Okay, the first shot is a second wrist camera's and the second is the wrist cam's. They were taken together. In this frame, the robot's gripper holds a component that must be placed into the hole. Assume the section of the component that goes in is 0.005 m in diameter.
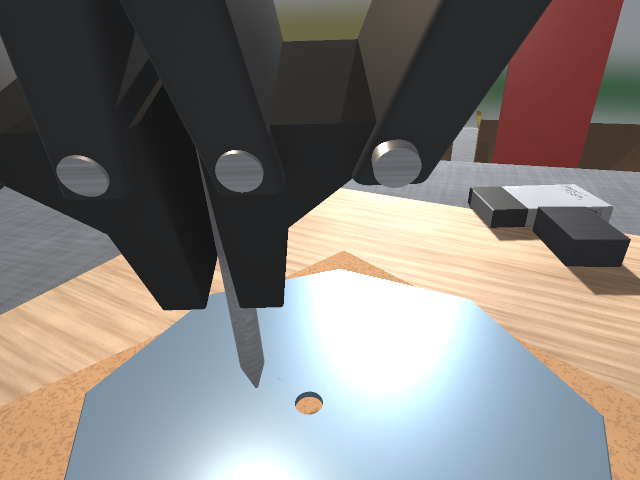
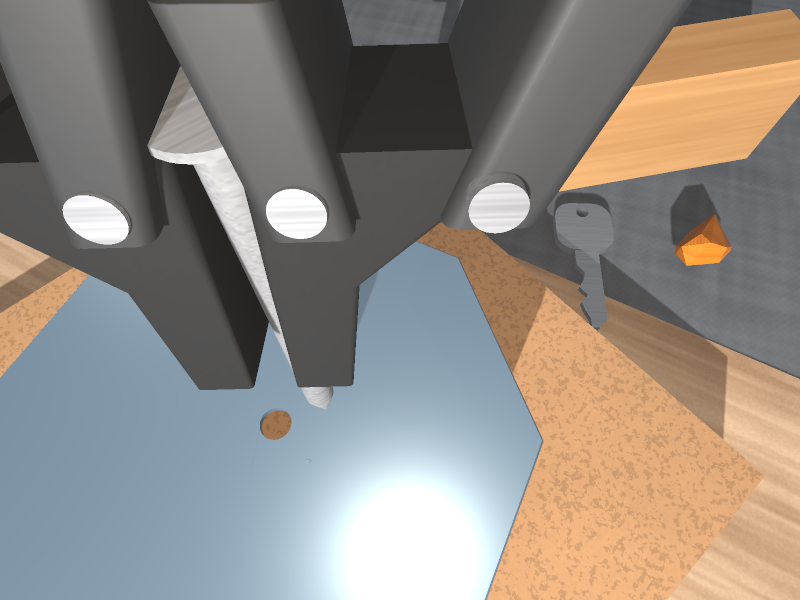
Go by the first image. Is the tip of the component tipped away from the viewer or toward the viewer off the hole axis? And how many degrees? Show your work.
If it were straight, the component would be seen about 44° from end-on
It's seen about 39° from end-on
Its tail end leans 44 - 39 = 5° toward the viewer, so its tip points away from the viewer
Answer: Away, 5 degrees

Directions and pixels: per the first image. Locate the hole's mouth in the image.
(308, 402)

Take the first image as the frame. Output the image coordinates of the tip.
(256, 386)

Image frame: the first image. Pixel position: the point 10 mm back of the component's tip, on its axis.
(250, 354)

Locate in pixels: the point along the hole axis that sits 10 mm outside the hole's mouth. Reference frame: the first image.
(307, 369)

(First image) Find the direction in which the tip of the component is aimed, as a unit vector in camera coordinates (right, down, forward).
[0.03, 0.85, 0.53]

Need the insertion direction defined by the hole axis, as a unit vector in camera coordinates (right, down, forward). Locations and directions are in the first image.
[0.03, 0.89, 0.46]

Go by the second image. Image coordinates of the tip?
(325, 407)

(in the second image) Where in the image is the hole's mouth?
(275, 423)

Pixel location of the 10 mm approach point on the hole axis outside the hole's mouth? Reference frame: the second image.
(262, 410)

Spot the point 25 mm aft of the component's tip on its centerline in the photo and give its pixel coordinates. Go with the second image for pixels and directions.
(301, 348)

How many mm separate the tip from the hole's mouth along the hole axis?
6.7 mm

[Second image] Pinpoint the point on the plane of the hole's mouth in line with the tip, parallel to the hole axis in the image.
(330, 416)

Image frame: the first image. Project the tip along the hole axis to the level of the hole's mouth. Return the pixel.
(259, 408)
